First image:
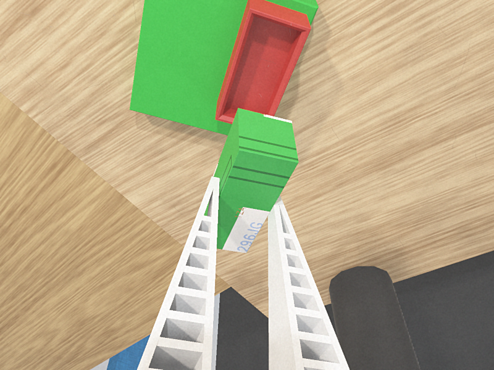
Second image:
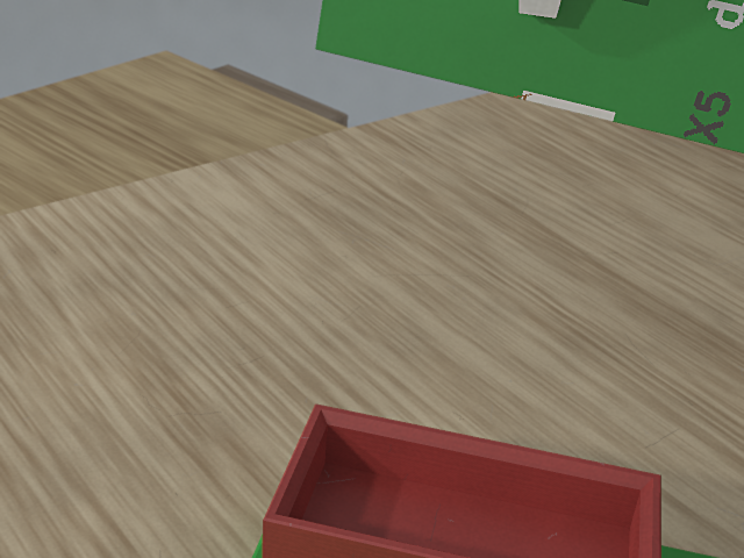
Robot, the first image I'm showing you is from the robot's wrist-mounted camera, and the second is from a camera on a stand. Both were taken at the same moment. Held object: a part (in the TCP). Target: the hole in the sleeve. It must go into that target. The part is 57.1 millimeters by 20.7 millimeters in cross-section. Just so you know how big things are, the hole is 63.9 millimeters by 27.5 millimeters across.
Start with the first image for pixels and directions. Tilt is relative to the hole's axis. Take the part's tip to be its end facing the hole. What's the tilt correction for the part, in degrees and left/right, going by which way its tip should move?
2° right
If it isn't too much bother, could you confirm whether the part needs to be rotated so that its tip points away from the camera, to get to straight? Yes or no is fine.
Yes
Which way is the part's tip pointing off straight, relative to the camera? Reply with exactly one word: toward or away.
toward
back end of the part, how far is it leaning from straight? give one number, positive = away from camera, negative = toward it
+6°
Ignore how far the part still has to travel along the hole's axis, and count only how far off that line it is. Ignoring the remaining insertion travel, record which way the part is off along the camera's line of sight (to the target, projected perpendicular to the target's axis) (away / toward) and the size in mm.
Toward, 3.8 mm
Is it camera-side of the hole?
Yes.
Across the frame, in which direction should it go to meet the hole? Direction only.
right
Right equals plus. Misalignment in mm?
-9.1 mm
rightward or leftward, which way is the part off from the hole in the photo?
leftward
